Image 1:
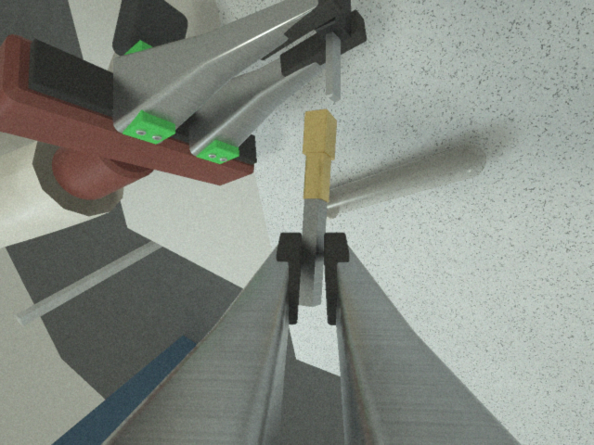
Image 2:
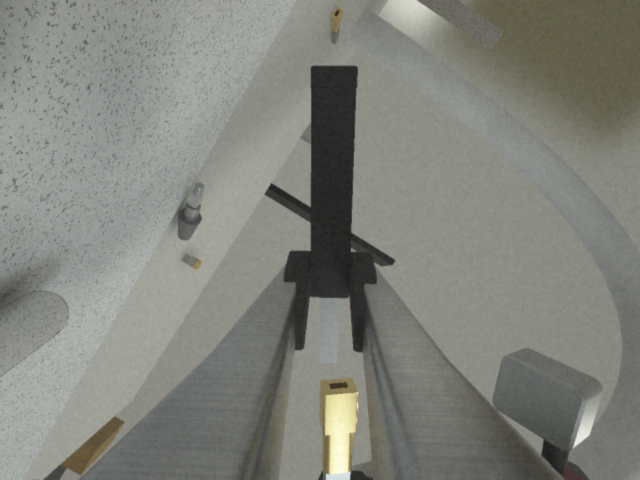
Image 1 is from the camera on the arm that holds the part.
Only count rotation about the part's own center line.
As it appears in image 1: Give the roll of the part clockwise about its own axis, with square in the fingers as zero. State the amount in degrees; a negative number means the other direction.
-22
